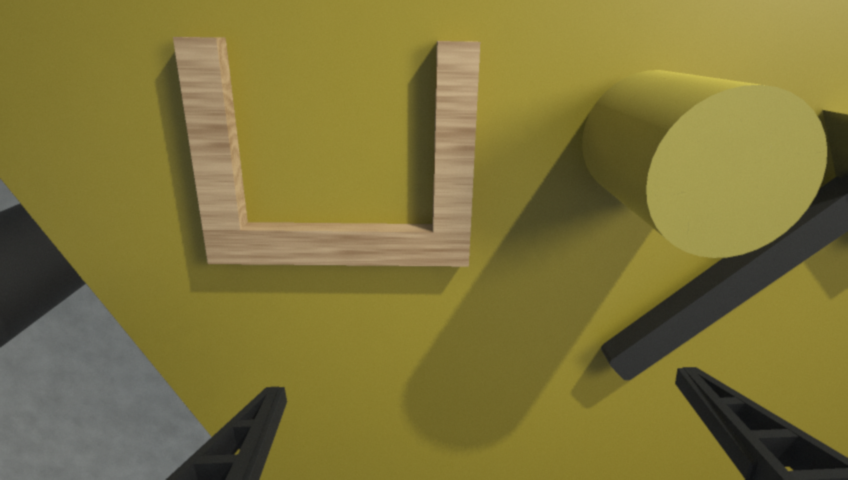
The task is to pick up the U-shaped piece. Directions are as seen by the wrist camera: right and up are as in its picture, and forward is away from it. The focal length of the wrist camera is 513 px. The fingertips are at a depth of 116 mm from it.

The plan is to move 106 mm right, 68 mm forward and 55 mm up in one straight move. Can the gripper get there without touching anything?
Yes

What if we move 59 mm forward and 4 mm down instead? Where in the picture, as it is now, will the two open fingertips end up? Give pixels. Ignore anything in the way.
[332, 354] and [590, 341]
